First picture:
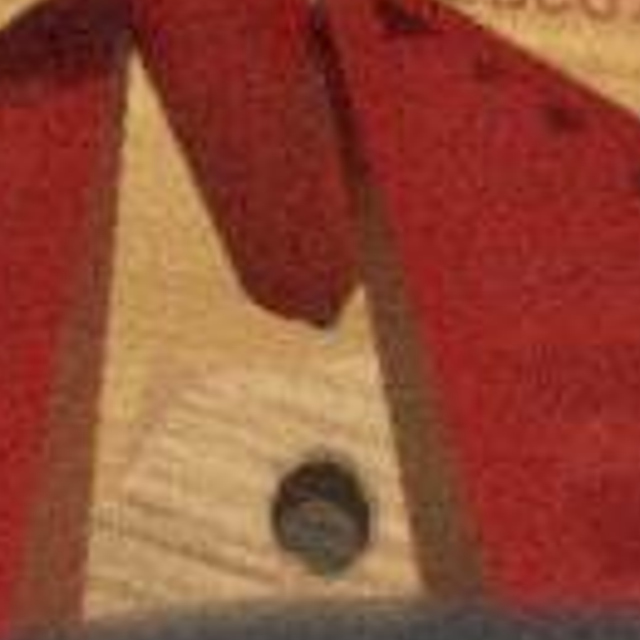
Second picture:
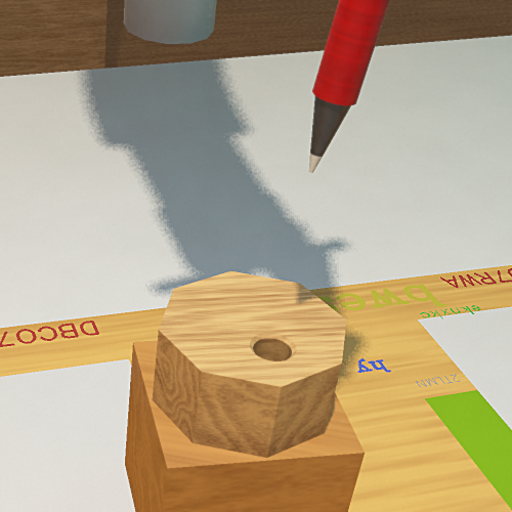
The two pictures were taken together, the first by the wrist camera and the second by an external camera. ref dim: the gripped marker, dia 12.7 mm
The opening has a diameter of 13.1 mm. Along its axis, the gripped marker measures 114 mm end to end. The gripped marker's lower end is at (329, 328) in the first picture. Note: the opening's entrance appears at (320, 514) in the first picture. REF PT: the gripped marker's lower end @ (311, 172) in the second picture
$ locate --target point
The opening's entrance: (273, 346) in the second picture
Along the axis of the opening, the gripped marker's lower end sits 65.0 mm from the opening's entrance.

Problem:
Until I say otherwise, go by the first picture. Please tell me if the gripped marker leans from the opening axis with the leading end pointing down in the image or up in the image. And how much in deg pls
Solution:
0°
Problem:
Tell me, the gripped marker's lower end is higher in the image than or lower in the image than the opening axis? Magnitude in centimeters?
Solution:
higher, 0.19 cm
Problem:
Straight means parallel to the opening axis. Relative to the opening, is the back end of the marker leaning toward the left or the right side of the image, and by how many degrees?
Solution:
Toward the left side, 8 degrees
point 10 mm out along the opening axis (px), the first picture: (322, 494)
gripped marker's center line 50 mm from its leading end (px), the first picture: (254, 109)
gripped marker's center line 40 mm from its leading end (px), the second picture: (354, 33)
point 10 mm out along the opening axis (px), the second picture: (277, 322)
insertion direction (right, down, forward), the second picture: [-0.07, 0.76, 0.64]
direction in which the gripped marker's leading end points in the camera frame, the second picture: [-0.20, 0.79, 0.58]
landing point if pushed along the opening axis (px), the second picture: (277, 349)
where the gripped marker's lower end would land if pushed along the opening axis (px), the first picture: (316, 497)
